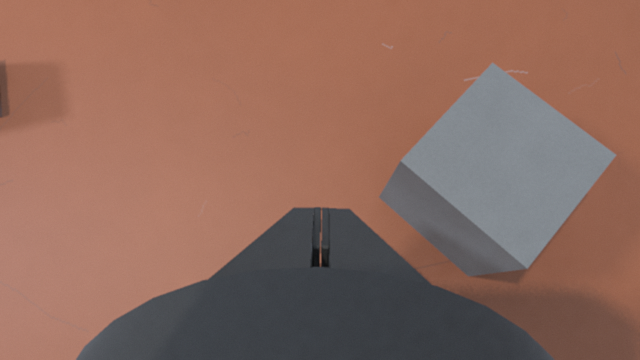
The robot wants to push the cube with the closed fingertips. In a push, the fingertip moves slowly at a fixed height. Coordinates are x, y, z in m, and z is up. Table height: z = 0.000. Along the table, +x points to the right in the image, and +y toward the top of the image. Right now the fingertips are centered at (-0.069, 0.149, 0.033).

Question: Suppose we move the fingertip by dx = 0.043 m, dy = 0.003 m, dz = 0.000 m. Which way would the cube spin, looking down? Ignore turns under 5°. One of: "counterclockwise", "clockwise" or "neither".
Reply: counterclockwise

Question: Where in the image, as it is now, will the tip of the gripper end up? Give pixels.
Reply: (469, 214)

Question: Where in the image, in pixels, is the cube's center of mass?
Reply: (479, 179)

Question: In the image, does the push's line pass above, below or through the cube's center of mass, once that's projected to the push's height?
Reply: Below it
